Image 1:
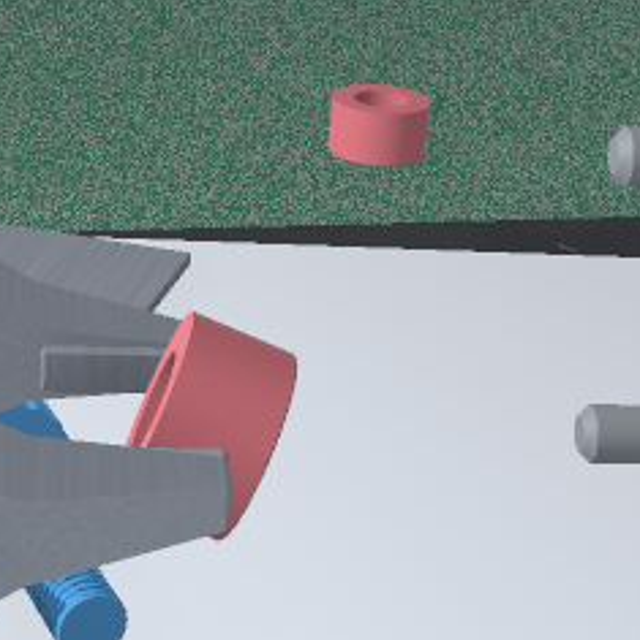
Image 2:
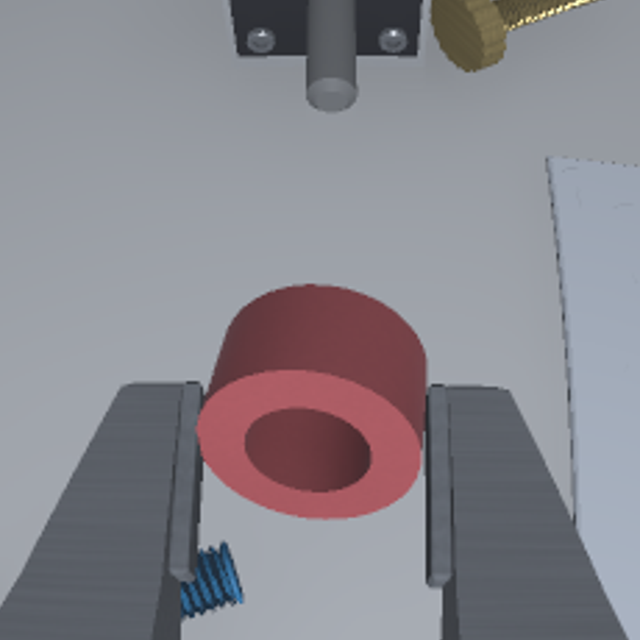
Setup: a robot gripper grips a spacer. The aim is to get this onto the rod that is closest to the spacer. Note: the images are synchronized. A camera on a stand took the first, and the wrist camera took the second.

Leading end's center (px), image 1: (256, 447)
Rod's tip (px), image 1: (579, 433)
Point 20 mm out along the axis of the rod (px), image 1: (409, 430)
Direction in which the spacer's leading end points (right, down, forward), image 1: [0.91, 0.40, 0.07]
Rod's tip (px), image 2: (331, 102)
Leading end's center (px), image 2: (324, 364)
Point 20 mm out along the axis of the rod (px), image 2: (330, 221)
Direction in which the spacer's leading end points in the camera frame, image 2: [0.17, -0.77, 0.61]
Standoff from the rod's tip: 0.0377 m
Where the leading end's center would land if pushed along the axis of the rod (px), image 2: (327, 116)
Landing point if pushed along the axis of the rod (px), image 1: (575, 452)

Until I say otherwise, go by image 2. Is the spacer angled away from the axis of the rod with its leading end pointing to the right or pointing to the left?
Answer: Right

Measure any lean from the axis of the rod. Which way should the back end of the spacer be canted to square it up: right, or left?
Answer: It should be canted right.

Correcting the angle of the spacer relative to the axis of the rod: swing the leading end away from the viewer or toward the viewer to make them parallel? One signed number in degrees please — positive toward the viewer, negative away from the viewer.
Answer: 21

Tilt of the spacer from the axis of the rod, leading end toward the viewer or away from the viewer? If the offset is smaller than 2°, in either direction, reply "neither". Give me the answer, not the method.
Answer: Away

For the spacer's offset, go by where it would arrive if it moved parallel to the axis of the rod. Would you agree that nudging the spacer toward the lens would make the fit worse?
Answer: No

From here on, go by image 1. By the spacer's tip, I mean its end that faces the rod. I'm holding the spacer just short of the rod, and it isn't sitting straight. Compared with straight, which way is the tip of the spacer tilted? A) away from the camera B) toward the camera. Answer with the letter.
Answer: A

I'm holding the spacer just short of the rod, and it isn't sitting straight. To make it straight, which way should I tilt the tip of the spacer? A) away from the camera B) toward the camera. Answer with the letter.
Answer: B
